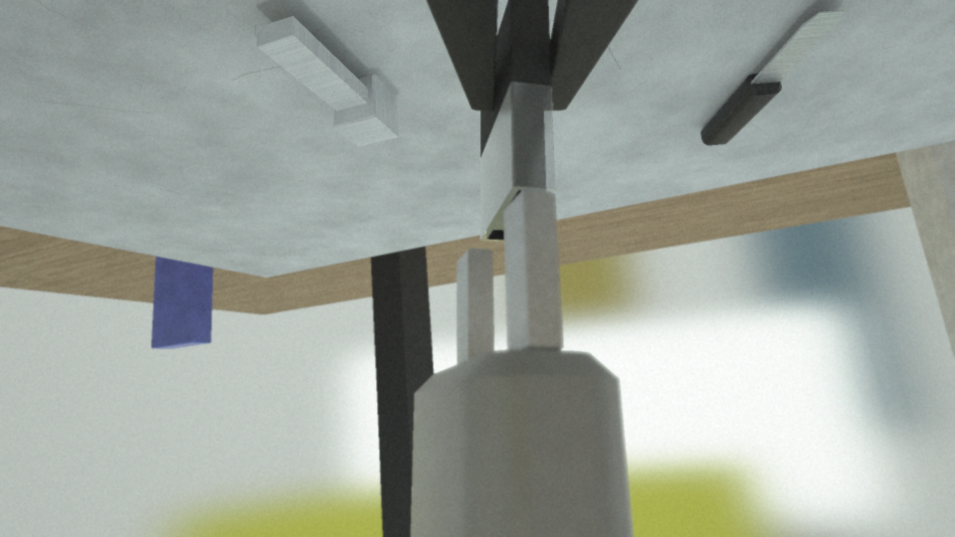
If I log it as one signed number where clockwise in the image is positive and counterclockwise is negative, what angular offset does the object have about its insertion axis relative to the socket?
8°

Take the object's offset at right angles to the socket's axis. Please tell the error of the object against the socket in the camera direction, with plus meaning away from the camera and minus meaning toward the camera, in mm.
-27.7 mm

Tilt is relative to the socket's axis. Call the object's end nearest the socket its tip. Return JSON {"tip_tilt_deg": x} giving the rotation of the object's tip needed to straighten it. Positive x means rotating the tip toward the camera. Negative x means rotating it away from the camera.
{"tip_tilt_deg": 3}

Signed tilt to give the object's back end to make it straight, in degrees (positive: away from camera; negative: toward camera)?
+3°

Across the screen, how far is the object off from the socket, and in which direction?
2.5 mm to the left

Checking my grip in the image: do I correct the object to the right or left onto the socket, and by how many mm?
Right, 2.5 mm

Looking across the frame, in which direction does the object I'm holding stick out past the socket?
To the left.
